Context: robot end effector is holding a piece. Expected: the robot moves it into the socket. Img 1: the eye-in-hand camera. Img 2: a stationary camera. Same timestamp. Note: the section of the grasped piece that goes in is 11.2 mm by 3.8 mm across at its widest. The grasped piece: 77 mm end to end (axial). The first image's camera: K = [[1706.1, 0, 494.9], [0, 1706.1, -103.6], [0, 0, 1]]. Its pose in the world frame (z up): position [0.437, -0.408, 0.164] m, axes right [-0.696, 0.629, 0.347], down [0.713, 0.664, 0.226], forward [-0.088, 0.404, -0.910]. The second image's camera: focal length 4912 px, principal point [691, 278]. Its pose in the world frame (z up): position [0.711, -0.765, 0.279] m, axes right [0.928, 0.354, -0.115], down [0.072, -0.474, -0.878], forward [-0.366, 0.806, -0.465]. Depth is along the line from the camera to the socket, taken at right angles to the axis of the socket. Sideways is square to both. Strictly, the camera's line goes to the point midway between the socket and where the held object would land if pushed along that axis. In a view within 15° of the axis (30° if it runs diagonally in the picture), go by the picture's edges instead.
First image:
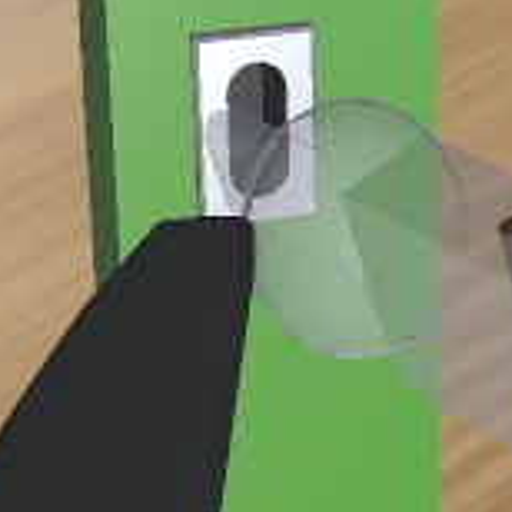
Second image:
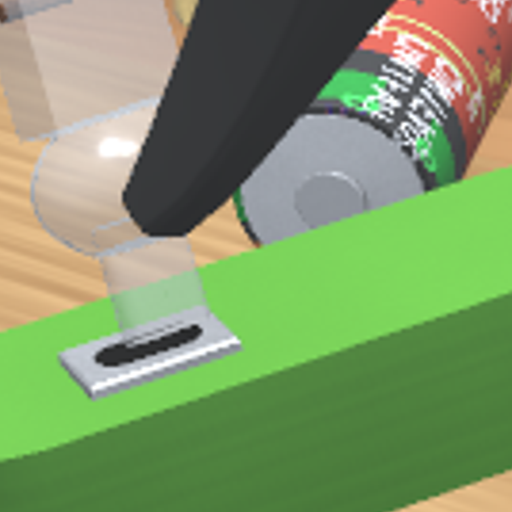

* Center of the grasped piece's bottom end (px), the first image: [233, 162]
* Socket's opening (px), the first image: [258, 130]
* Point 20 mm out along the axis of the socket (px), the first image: [315, 220]
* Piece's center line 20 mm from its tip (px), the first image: [374, 238]
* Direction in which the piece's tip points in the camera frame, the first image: [-0.66, -0.18, 0.73]
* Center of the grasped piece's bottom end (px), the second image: [168, 331]
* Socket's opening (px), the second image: [148, 344]
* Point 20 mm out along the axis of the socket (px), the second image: [118, 186]
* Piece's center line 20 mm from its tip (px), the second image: [117, 160]
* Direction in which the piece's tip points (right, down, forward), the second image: [0.27, 0.95, 0.14]
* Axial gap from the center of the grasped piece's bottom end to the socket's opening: 2.3 mm
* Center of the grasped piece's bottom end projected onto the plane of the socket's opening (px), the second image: [171, 349]
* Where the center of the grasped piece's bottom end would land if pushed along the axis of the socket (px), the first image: [228, 152]
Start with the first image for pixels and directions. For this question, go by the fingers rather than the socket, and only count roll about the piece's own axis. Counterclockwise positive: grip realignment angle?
-17°
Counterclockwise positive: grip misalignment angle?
+17°
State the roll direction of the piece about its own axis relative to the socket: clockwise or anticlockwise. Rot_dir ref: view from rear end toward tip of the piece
Anticlockwise
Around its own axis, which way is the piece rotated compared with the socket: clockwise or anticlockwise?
Anticlockwise
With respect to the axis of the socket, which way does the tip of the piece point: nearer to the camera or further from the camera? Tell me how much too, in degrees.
Nearer, 10 deg
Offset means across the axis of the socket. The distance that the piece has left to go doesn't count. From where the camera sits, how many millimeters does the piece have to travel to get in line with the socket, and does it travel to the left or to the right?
3.2 mm, to the right
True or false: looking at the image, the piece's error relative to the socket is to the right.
False
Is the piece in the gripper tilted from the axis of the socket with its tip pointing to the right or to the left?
Left
